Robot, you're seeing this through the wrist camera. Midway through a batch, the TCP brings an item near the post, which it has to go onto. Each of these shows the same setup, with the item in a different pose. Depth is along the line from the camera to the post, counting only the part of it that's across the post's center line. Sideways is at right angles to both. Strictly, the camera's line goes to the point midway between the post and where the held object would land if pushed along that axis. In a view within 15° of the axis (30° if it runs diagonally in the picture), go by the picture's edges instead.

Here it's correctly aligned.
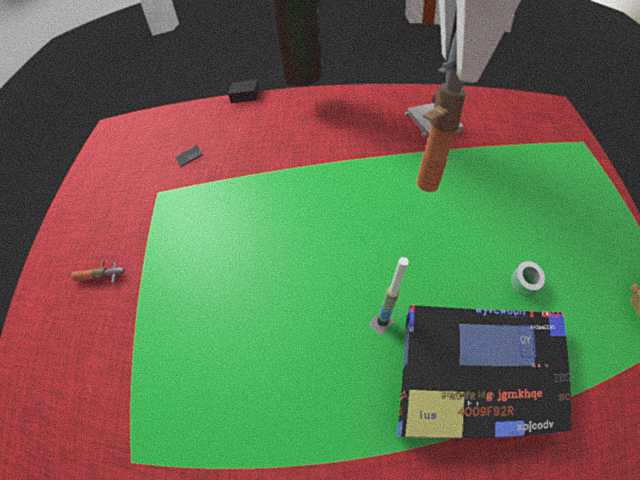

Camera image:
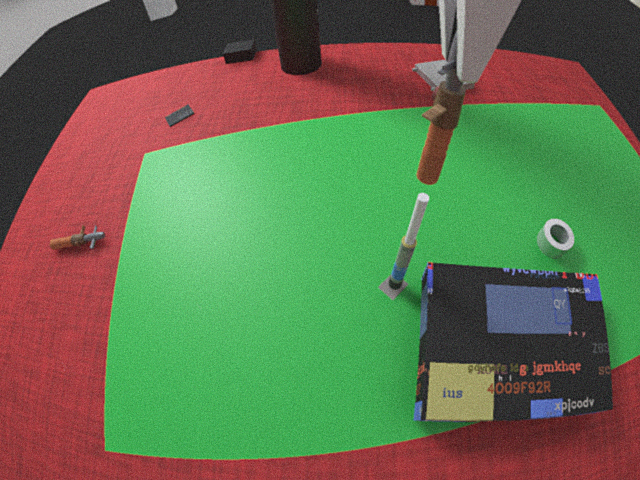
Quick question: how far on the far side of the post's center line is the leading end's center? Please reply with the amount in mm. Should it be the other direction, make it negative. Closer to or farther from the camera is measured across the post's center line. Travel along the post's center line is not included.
2.0
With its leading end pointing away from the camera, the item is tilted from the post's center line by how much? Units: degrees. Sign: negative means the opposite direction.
3
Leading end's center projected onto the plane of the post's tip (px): [422, 193]
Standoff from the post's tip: 11.4 mm

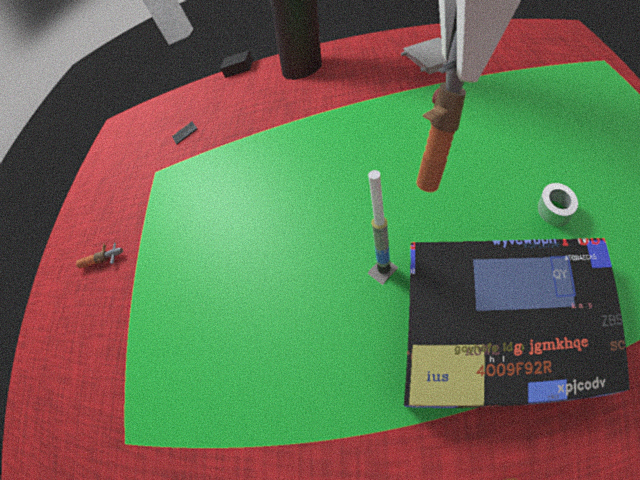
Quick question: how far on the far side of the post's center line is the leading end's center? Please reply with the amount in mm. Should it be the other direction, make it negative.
-8.1
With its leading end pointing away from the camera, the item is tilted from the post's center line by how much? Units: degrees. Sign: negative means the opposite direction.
-3
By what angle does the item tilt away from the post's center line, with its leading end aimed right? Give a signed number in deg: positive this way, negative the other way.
-10
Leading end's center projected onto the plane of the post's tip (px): [427, 186]
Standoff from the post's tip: 1.0 mm

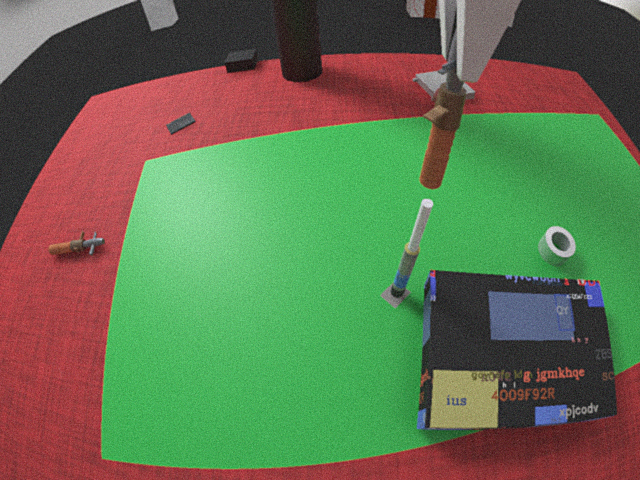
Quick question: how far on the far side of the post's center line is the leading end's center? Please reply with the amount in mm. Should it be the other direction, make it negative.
0.6
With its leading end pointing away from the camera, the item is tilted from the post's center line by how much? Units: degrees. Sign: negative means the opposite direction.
3
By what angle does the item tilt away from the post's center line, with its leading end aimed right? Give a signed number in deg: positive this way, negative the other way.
1
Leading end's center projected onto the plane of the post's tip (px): [424, 201]
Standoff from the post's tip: 12.8 mm

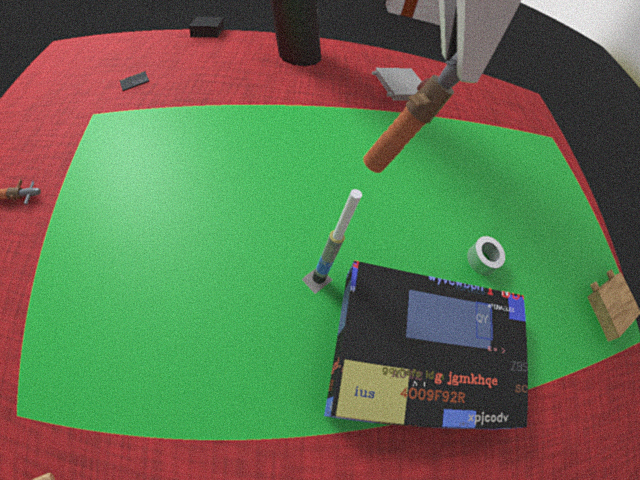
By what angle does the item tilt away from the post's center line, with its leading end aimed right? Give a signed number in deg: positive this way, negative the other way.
-13
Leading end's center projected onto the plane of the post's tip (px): [359, 194]
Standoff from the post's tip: 20.5 mm
